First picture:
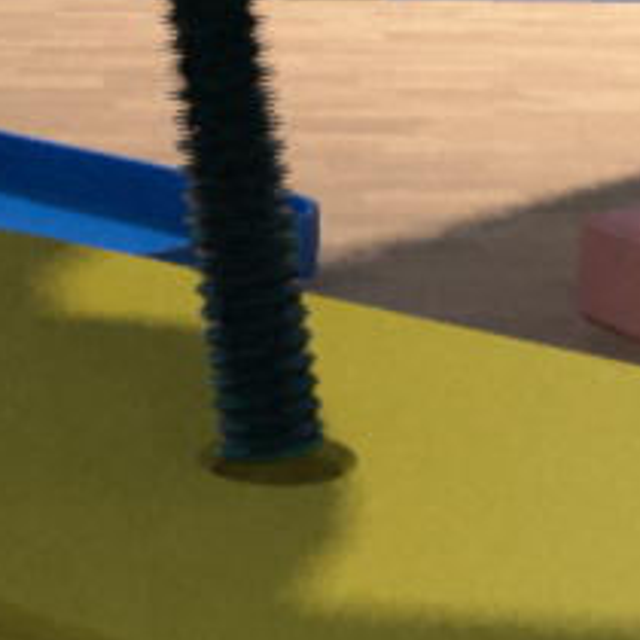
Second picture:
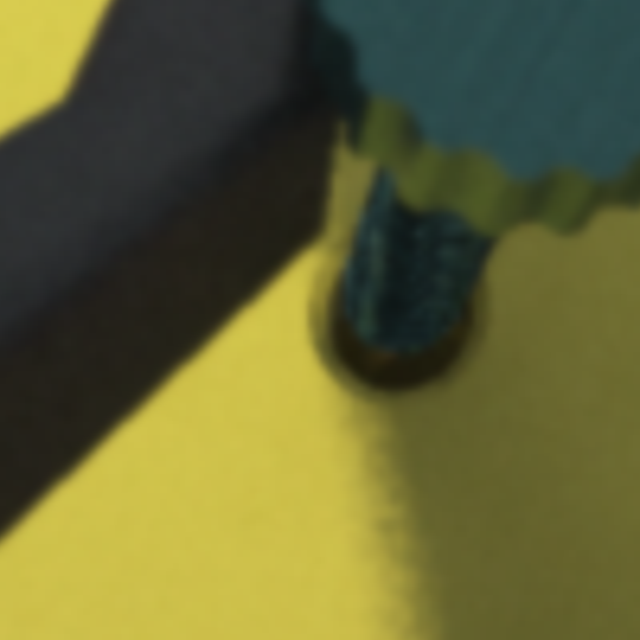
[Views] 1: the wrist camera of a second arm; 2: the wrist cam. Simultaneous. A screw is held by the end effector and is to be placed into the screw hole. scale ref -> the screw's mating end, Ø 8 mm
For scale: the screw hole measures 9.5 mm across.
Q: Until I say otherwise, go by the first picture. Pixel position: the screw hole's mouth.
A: [277, 457]

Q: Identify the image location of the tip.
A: [273, 450]

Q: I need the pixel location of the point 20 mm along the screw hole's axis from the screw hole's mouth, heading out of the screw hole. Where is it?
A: [284, 178]

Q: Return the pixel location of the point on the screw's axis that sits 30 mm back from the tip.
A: [212, 13]

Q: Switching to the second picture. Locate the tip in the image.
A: [402, 288]

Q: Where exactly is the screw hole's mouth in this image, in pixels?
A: [399, 305]

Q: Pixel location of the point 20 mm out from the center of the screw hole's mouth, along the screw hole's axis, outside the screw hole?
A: [377, 184]

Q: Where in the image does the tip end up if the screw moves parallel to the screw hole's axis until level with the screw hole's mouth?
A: [403, 292]

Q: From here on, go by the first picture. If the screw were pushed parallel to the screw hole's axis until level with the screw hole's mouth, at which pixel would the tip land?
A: [273, 461]

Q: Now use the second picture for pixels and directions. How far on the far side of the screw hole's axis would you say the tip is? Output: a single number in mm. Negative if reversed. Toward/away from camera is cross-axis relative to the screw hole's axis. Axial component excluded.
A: 0.7

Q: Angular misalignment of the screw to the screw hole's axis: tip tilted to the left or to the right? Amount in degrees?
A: Left, 8°

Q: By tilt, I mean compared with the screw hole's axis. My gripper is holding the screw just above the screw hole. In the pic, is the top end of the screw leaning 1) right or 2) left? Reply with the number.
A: 1

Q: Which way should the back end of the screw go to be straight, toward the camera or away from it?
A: Away from the camera, by 7°.

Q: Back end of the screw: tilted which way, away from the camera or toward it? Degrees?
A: Toward the camera, 7°

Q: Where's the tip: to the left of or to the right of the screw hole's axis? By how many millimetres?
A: Right, 0.4 mm
